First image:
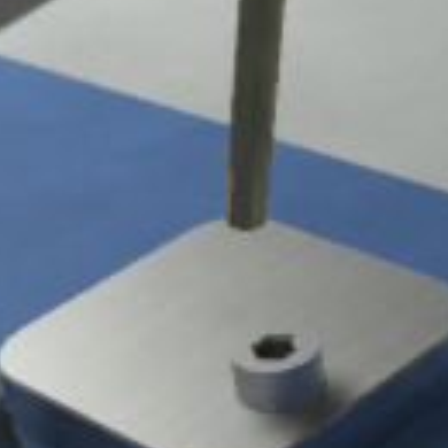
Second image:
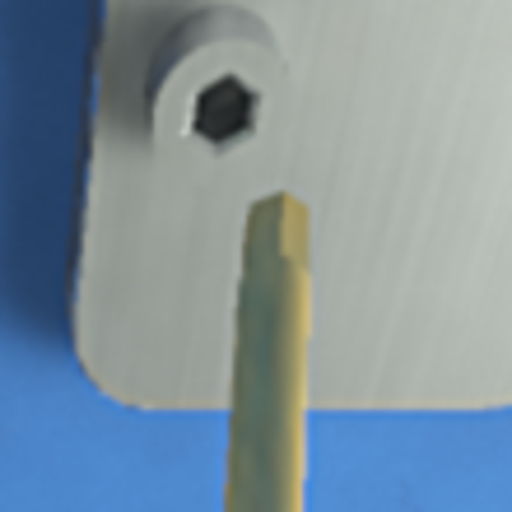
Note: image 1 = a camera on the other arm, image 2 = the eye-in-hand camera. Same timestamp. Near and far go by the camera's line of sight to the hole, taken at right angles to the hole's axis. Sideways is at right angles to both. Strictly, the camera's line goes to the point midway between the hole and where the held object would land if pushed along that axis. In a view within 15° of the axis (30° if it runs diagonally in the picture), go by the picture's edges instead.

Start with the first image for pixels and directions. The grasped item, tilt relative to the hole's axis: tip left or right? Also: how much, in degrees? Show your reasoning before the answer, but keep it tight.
Tip at (244, 223)
30 mm back along its center line: (258, 41)
If it were straight, that would be at (215, 43)
The difference has a component of 43.0 px right
At about 6.83 px/mm, that's 43.0 / 6.83 = 6.3 mm
Its back end leans asin(6.3 / 30) = 12° that way, so its tip points left
Final answer: left, 12°

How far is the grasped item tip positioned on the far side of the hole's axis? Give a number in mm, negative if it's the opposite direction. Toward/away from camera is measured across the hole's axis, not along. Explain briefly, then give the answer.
The first image: tip at (244, 223), hole at (275, 346)
The second image: tip at (276, 219), hole at (222, 115)
Let g be the gap along the axis, d the offset away from the first image's camera, and s the offset to the right in the first image
s ≈ -1.8 mm
In the first image it looks 19.8 mm out along the axis: 0.85 g + 0.53 d = 19.8
In the second image it looks 10.5 mm out along the axis: 0.44 g + 0.81 d + 0.38 s = 10.5
Solving: g = 22.2 mm, d = 1.7 mm
Final answer: 1.7

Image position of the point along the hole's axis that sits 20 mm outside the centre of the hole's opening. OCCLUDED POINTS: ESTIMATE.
(258, 239)

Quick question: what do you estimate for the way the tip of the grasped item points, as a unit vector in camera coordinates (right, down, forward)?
[-0.07, 0.82, 0.57]

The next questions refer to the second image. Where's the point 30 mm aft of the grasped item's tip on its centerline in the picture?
(266, 437)

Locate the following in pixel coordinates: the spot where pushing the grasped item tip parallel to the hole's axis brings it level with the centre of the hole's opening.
(246, 113)

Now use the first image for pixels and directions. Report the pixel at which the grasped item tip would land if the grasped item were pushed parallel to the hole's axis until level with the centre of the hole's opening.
(263, 342)

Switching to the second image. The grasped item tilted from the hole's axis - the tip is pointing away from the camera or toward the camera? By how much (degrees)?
toward, 4°

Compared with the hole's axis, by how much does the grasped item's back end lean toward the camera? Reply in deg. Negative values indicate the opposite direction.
-4
